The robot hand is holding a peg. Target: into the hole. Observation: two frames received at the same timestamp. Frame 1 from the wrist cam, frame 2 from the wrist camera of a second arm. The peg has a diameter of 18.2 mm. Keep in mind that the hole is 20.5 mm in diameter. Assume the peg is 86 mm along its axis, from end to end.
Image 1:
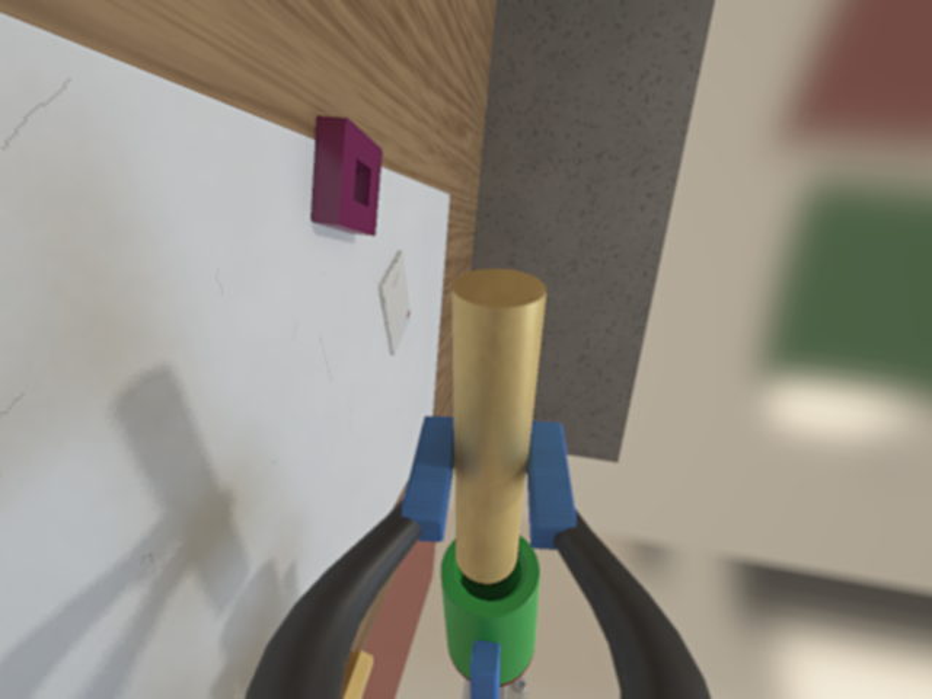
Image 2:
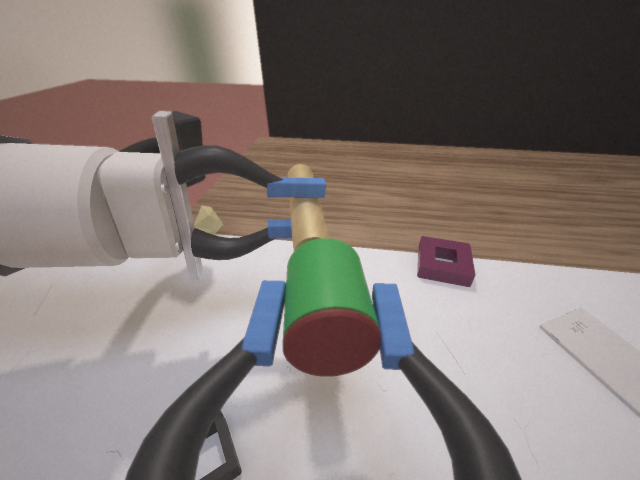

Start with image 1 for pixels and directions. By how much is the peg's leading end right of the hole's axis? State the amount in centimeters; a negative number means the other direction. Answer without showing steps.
-0.1
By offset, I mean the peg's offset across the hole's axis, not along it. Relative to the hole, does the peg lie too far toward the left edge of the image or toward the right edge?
It lies too far toward the left edge.
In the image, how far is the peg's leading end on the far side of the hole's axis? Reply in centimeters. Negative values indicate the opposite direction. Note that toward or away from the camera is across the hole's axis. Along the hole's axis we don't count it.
-0.4
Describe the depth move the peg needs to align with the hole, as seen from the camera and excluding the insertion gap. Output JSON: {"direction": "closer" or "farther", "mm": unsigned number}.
{"direction": "farther", "mm": 4}
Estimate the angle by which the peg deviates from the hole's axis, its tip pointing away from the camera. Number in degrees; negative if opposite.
4
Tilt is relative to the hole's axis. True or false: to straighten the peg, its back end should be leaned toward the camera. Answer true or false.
false
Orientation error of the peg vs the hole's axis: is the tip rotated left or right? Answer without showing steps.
Left
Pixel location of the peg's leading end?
(486, 552)
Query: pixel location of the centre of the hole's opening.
(490, 566)
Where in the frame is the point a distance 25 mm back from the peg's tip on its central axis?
(488, 496)
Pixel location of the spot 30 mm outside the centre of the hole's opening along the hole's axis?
(489, 499)
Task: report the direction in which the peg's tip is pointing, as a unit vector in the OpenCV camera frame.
[-0.02, 0.85, 0.52]
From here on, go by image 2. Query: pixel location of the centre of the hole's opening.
(324, 268)
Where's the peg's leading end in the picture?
(313, 252)
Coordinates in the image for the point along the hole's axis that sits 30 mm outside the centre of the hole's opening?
(320, 231)
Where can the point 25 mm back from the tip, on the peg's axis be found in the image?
(308, 223)
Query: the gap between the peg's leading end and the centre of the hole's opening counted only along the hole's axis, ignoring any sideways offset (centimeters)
1.3
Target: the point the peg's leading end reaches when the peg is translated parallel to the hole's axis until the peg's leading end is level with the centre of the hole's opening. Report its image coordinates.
(314, 269)
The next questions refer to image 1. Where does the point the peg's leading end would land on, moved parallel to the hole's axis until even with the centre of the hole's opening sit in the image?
(486, 579)
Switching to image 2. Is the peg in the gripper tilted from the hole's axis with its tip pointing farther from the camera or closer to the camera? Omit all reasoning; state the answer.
Farther
